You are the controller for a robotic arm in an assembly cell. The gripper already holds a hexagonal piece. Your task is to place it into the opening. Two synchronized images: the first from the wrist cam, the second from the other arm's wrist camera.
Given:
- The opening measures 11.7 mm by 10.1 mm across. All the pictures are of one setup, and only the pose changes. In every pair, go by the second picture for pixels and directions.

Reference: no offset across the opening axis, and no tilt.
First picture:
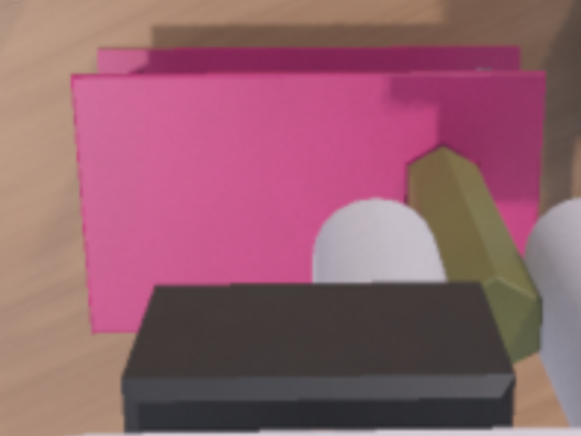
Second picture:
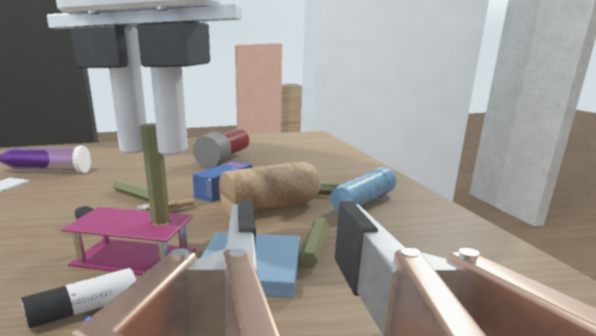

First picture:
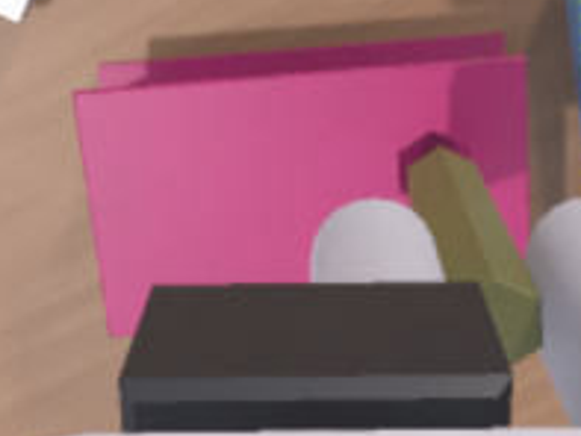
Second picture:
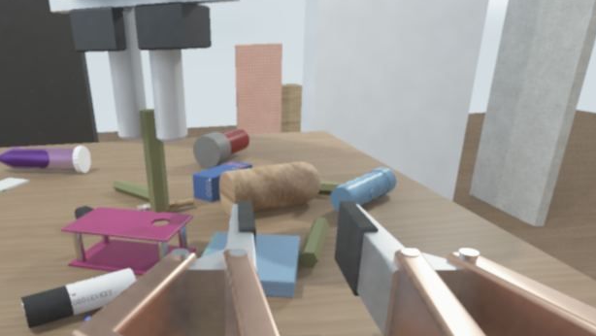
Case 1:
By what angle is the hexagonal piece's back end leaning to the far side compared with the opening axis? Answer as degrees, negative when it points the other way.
0
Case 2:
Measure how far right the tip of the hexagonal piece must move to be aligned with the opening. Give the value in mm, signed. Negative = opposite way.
-0.4
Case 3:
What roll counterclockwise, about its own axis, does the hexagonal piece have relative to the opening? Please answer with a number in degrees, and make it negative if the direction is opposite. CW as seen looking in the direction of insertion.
0

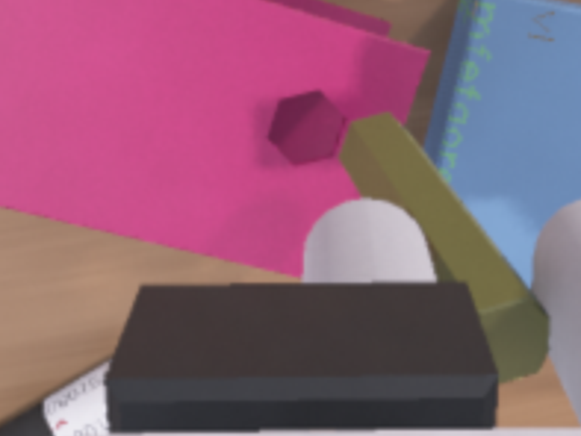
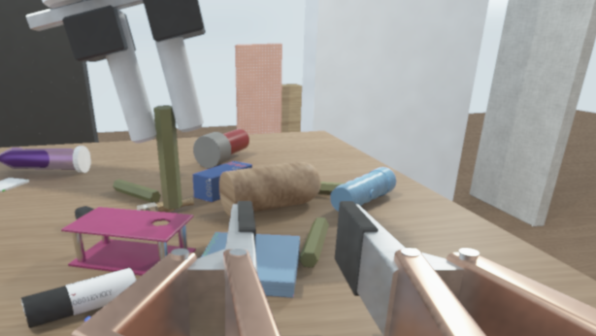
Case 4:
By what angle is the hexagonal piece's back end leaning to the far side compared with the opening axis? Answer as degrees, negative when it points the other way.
-5
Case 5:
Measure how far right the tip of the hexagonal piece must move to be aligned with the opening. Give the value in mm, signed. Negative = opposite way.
-7.5
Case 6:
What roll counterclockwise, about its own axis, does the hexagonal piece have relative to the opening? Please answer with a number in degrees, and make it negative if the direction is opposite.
1
